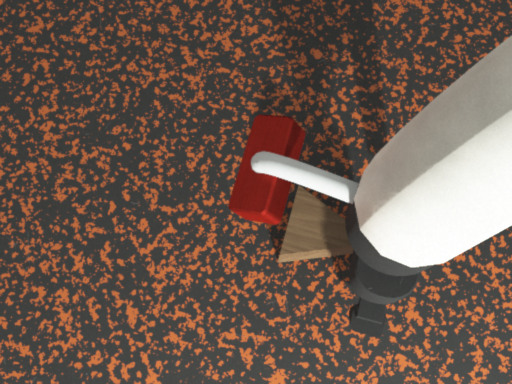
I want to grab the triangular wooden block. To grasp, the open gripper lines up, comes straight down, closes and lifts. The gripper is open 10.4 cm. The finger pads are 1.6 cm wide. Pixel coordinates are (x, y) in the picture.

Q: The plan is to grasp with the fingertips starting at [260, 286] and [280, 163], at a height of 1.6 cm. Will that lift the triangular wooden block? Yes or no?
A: No
